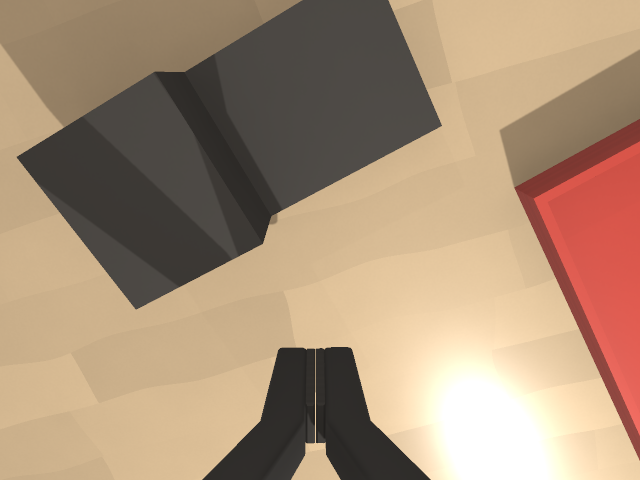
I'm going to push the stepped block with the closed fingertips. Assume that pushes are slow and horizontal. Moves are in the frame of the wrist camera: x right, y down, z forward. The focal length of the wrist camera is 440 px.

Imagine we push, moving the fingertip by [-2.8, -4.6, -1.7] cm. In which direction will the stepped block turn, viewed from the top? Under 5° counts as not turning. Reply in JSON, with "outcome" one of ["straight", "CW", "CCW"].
{"outcome": "CW"}
